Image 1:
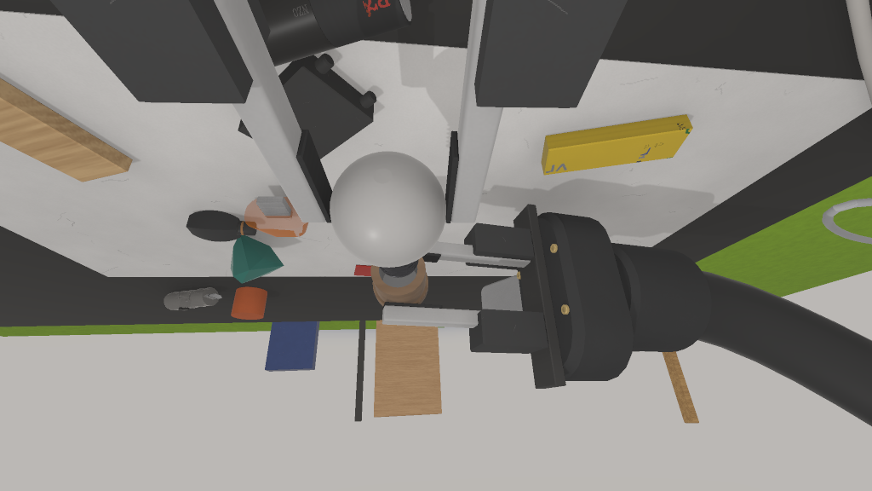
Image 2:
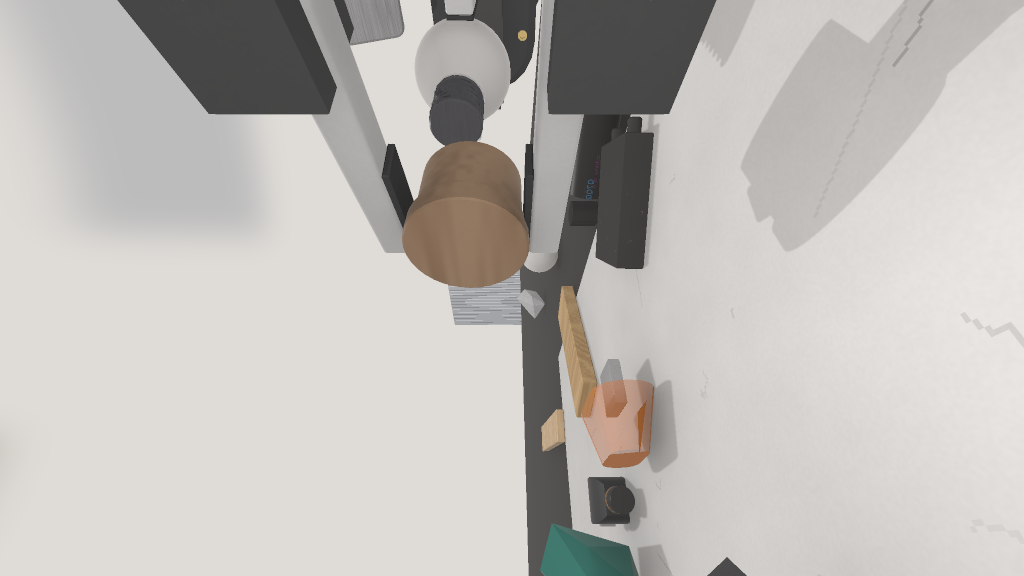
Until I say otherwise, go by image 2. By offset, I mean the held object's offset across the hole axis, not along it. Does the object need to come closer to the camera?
No.

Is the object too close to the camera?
Yes.

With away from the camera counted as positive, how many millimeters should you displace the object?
1 mm

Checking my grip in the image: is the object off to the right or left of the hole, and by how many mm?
Left, 7 mm

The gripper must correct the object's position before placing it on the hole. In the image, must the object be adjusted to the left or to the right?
To the right
